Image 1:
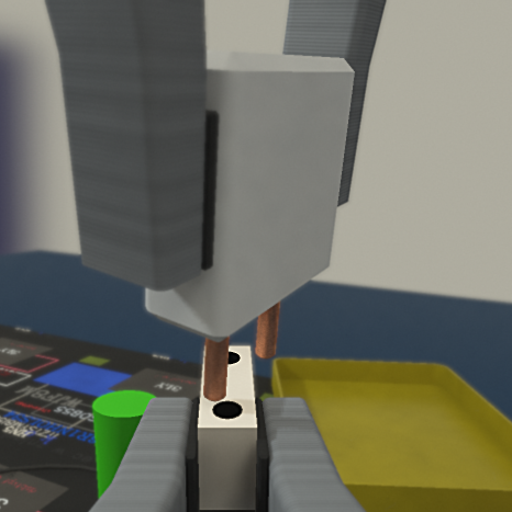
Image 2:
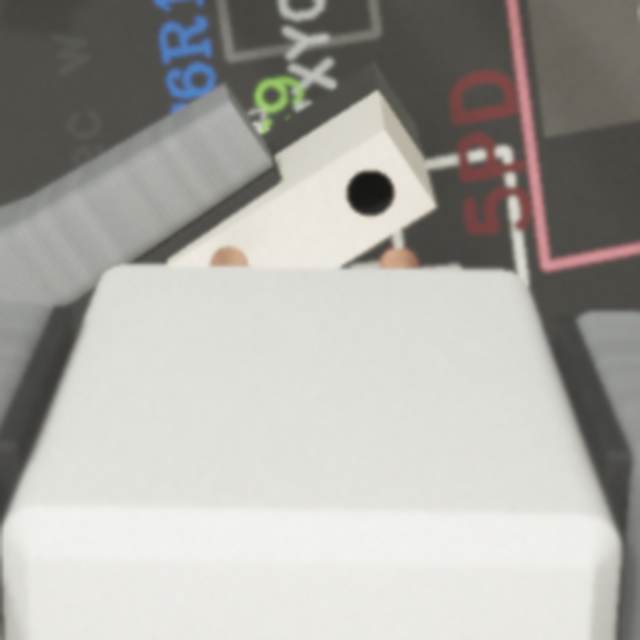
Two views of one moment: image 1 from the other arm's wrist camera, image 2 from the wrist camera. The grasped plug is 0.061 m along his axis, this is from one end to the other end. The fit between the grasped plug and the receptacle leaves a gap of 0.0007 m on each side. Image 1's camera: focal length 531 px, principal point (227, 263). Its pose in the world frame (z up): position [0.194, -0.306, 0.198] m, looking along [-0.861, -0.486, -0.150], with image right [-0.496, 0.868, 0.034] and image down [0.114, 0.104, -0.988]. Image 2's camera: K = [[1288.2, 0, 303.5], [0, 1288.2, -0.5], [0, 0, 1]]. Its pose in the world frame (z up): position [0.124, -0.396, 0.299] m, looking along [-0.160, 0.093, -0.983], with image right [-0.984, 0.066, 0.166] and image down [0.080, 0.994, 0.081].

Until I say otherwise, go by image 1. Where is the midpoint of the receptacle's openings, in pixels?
(227, 381)
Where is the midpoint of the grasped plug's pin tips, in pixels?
(241, 374)
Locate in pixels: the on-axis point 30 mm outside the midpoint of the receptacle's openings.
(227, 242)
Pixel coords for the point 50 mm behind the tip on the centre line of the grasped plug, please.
(258, 122)
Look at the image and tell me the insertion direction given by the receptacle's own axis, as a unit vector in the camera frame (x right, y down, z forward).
[0.00, 0.94, 0.35]
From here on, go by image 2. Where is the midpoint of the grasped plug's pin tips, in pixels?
(313, 263)
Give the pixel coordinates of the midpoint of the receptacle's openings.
(299, 237)
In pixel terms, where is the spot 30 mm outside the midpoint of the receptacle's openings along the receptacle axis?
(291, 352)
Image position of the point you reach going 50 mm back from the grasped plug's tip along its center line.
(310, 543)
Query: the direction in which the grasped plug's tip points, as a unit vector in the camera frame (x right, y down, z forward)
[0.01, -0.22, 0.98]
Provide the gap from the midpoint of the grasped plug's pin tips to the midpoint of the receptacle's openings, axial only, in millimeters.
1.8 mm
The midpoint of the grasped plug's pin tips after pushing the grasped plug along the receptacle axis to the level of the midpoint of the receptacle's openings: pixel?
(314, 257)
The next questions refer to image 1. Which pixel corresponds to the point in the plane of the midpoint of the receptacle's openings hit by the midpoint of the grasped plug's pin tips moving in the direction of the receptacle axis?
(241, 381)
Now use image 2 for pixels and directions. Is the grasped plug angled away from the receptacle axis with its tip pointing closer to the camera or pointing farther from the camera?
Closer
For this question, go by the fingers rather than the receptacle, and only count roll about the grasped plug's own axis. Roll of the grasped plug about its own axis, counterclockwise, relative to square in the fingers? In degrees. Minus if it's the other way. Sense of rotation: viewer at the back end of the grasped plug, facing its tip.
0
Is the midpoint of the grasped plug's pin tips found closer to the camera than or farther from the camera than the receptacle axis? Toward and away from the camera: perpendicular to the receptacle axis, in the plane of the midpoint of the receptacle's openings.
Farther
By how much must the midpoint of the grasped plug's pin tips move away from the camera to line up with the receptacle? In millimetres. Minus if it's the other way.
-2.3
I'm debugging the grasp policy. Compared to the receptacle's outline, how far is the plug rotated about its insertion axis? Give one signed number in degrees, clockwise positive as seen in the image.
34°
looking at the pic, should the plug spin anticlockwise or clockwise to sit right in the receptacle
anticlockwise
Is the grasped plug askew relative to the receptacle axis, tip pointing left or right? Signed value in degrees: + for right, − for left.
-1
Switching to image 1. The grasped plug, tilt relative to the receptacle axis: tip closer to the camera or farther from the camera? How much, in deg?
Farther, 1 deg
